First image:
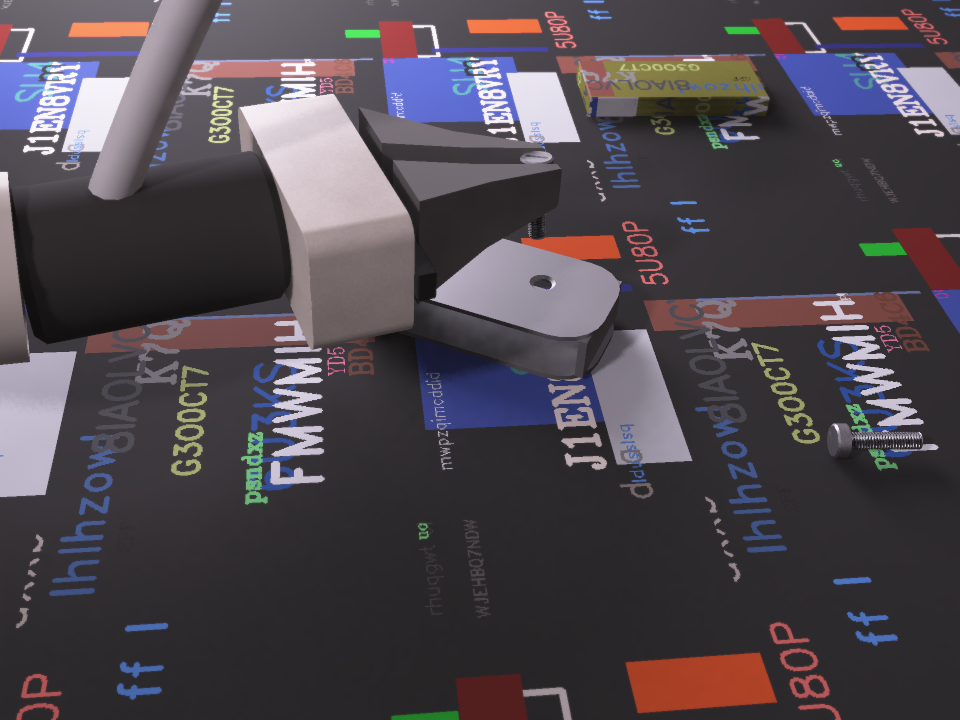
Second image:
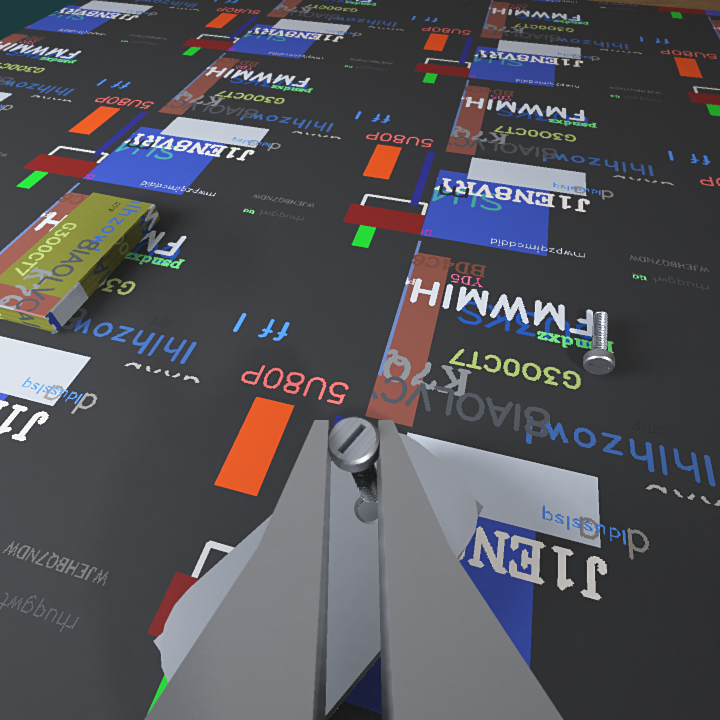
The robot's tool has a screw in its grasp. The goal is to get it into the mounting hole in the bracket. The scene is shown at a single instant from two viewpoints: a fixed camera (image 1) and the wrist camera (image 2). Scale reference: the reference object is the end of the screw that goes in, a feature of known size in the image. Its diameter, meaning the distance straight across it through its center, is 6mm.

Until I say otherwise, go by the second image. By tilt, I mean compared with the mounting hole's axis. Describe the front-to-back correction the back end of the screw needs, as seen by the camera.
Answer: Leaning away from the camera
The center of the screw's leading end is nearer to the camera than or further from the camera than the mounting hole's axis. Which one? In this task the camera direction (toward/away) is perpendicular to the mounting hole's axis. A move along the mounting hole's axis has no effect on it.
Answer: Nearer
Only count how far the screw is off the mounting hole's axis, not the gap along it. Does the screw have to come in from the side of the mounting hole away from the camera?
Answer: No
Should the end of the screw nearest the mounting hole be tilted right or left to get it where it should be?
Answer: left
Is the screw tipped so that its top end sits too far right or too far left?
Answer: left
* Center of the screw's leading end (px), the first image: (537, 236)
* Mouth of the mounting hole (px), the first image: (542, 282)
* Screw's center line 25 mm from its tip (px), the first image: (536, 169)
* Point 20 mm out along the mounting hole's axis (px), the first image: (547, 236)
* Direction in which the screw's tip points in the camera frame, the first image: [0.03, 0.85, 0.53]
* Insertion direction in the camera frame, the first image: [-0.04, 0.76, 0.65]
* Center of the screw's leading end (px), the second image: (371, 492)
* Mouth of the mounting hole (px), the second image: (369, 508)
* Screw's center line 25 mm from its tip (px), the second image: (355, 448)
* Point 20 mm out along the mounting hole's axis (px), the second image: (371, 479)
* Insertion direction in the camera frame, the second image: [0.00, 0.62, 0.79]
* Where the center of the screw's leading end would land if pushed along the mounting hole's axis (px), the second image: (369, 521)
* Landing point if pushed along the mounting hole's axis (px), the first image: (532, 284)
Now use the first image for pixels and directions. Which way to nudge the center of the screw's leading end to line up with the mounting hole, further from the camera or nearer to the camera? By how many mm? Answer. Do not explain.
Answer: Further, 2 mm
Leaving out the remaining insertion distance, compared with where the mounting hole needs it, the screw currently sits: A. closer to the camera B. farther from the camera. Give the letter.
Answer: A
